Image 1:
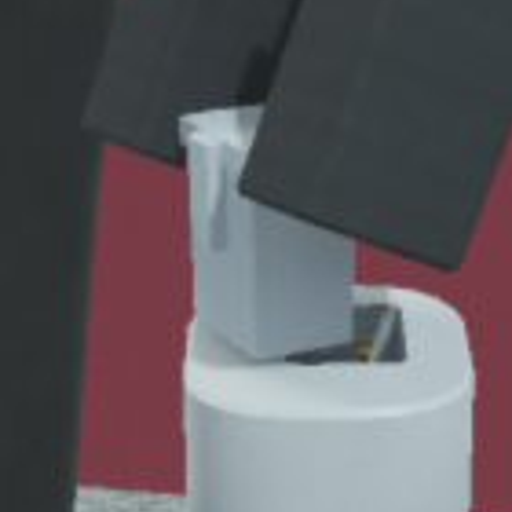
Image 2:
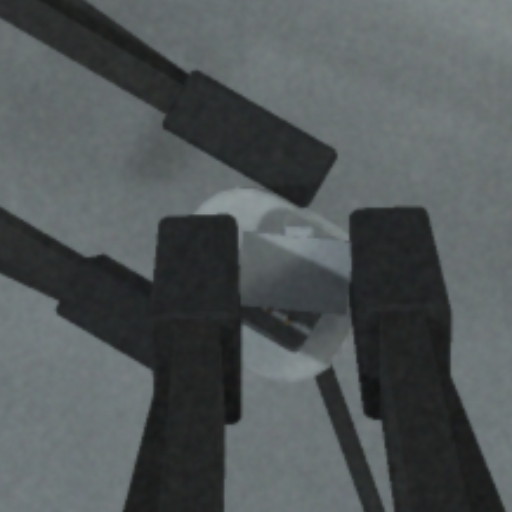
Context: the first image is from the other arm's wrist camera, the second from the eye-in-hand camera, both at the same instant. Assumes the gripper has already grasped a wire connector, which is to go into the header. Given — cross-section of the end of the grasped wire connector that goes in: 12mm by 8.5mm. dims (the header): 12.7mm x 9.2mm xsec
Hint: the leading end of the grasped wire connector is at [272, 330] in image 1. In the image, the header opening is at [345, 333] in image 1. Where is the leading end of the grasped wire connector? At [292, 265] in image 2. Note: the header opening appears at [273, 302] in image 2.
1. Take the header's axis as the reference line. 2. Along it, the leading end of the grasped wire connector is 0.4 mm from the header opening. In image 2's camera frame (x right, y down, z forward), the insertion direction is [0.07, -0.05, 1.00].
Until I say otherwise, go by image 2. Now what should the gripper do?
Tilt the wire connector's rear end 3° left, pivoting on its leading end. Twist it 25° clockwise, as seen from its rear end. Move the wire connector 2.6 mm left and 5.0 mm down in the image. Then guide it straight in.

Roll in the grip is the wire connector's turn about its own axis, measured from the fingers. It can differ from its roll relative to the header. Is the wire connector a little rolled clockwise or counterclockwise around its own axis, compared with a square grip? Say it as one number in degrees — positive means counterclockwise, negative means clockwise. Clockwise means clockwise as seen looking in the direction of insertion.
-8
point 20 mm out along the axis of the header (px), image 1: [346, 76]
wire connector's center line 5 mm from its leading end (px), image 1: [271, 267]
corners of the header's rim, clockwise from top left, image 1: [285, 305], [401, 304], [408, 363], [286, 365]
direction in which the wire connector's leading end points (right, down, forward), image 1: [0.03, 0.90, 0.43]
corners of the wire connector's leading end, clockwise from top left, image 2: [250, 229], [341, 237], [334, 301], [244, 292]
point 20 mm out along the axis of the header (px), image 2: [266, 315]
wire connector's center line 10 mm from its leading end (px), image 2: [294, 270]
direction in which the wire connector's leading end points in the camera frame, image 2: [0.02, -0.07, 1.00]
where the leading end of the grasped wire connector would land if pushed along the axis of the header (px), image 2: [292, 265]
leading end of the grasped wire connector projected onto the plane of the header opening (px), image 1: [272, 335]
